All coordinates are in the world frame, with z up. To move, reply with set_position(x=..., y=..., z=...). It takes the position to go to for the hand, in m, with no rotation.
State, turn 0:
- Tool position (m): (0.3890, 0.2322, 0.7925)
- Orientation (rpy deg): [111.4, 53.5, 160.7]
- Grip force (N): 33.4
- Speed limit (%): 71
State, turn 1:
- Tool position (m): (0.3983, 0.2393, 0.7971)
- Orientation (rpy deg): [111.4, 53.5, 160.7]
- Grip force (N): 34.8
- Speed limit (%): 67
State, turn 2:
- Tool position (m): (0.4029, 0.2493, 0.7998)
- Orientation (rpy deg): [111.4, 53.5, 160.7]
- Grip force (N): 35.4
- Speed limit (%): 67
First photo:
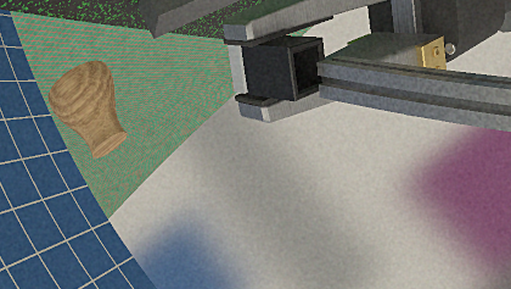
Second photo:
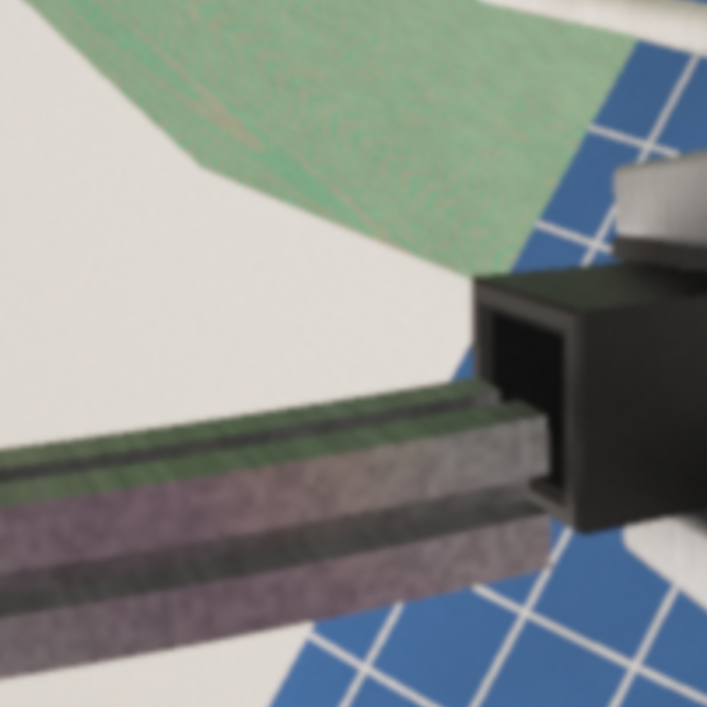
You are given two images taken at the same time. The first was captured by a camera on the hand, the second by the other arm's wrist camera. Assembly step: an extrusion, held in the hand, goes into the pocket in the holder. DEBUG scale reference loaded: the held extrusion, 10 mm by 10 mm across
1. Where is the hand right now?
(0.4029, 0.2493, 0.7998)
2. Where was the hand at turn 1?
(0.3983, 0.2393, 0.7971)
